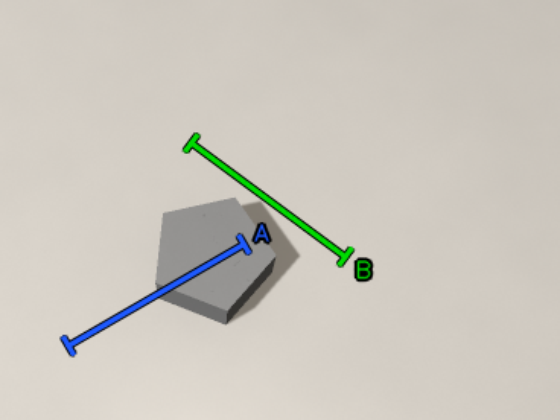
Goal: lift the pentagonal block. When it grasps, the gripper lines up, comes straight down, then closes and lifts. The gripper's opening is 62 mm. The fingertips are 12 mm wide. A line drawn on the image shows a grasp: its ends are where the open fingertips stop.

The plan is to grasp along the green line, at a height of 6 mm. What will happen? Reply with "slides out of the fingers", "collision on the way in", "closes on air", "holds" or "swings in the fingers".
closes on air
